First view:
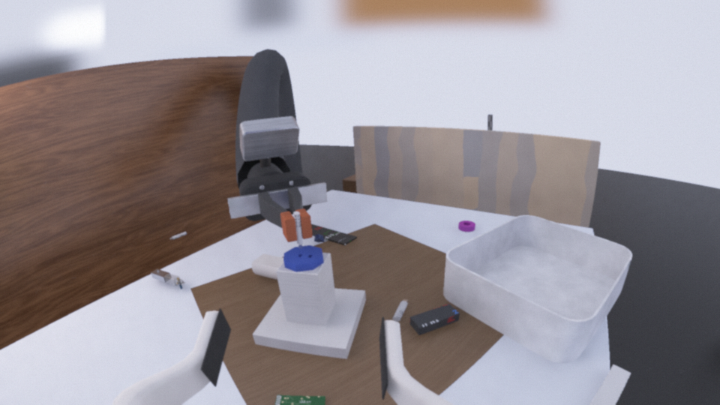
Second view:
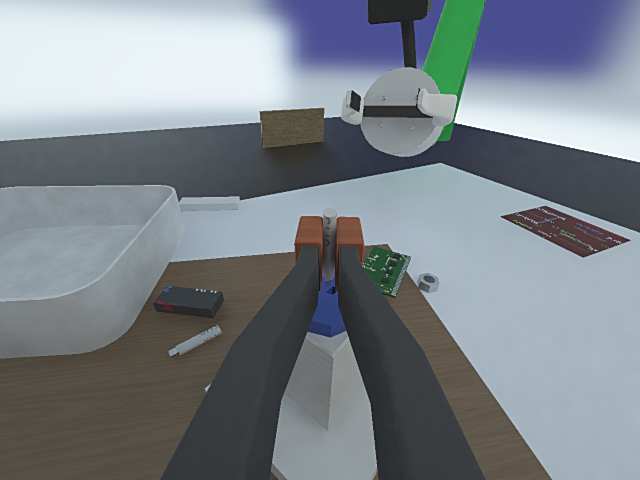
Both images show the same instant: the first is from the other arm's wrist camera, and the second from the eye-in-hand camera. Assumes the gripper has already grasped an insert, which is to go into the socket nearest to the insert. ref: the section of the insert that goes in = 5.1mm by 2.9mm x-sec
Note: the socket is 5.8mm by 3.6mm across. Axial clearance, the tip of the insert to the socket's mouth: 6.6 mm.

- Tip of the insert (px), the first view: (300, 247)
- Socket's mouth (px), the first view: (299, 255)
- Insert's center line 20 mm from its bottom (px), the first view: (298, 227)
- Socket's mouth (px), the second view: (332, 290)
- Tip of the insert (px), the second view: (328, 283)
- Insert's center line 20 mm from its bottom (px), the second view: (329, 244)
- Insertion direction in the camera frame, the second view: [-0.02, 0.84, 0.54]
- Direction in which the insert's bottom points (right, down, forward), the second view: [0.00, 0.86, 0.52]
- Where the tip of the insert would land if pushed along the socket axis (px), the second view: (327, 294)
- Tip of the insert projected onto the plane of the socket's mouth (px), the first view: (301, 253)
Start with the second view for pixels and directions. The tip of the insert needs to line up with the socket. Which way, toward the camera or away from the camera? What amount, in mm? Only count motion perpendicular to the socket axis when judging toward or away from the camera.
3 mm away
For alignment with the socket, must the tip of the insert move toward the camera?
No
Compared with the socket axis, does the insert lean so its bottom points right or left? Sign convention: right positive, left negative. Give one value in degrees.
+1
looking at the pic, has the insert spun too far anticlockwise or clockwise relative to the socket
anticlockwise
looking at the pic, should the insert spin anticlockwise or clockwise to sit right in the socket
clockwise
